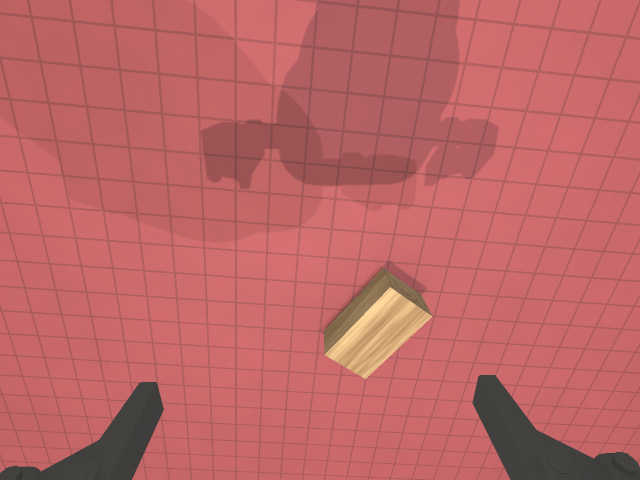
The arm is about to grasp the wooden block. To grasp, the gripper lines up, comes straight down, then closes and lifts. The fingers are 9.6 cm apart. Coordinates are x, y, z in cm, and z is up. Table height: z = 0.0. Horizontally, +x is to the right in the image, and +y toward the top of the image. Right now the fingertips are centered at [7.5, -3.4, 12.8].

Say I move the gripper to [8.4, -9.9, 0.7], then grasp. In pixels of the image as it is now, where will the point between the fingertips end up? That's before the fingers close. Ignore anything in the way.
[329, 321]

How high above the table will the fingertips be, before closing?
0.7 cm

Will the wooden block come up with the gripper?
No
